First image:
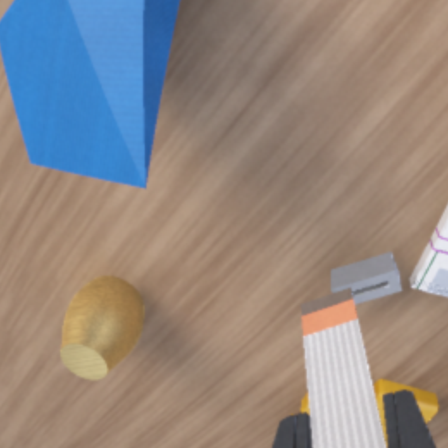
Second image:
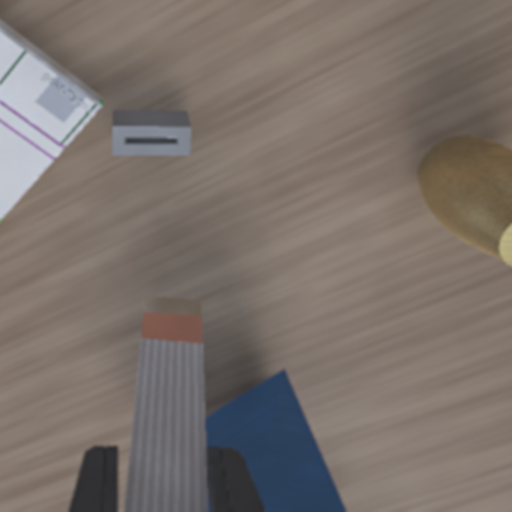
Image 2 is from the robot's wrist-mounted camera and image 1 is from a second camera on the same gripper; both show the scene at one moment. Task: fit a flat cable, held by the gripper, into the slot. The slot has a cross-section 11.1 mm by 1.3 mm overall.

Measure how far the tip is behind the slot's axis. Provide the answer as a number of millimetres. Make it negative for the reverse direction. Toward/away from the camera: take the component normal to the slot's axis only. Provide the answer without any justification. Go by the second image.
20.2
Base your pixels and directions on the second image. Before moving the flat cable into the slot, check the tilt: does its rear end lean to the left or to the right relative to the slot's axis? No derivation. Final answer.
left
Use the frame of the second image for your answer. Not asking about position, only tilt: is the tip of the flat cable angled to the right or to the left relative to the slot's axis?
right
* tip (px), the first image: [325, 296]
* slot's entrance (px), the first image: [366, 290]
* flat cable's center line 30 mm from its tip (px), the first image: [342, 408]
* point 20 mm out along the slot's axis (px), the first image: [371, 344]
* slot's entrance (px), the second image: [151, 141]
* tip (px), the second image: [173, 298]
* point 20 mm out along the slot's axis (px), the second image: [155, 191]
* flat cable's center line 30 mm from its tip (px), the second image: [167, 459]
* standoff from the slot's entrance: 24.8 mm
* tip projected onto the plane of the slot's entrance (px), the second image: [164, 220]
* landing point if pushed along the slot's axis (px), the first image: [326, 231]
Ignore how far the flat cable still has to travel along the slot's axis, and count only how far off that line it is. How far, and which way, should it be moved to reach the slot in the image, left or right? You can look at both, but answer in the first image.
9.0 mm right
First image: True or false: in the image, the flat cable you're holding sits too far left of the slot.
True
